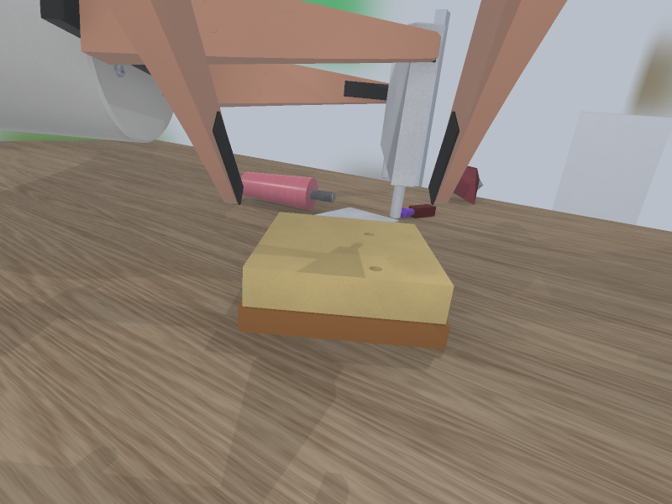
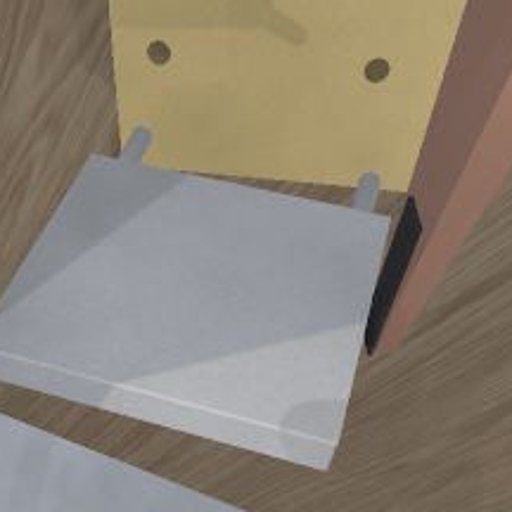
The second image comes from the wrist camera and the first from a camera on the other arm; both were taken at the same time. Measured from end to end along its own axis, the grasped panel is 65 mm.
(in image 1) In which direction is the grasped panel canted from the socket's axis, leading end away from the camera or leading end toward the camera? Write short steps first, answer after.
If it were straight, the grasped panel would be seen about 79° from end-on
It's seen about 70° from end-on
Its back end leans 79 - 70 = 9° toward the camera, so its leading end points away from the camera
=> Away
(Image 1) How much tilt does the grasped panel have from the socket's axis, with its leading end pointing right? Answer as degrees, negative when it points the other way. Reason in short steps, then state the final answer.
Leading end at (389, 195)
50 mm back along its center line: (409, 72)
If it were straight, that would be at (406, 72)
The difference has a component of 2.6 px right
At about 2.57 px/mm, that's 2.6 / 2.57 = 1.0 mm
Its back end leans asin(1.0 / 50) = 1° that way, so its leading end points left
=> -1
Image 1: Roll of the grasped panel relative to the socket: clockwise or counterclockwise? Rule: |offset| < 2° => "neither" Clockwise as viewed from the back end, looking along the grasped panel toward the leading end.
neither
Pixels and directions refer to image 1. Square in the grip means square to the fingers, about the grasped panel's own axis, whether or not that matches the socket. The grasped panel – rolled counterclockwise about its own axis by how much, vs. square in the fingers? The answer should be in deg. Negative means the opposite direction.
0
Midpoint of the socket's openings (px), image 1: (371, 249)
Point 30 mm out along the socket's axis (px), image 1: (379, 185)
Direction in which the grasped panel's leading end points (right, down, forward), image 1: [-0.08, 0.86, 0.50]
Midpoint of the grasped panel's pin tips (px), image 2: (253, 156)
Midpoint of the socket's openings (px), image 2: (266, 61)
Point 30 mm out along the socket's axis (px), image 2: (254, 146)
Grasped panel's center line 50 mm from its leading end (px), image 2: (177, 335)
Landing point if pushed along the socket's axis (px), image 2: (263, 83)
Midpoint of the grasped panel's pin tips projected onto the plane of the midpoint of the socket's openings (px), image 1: (381, 250)
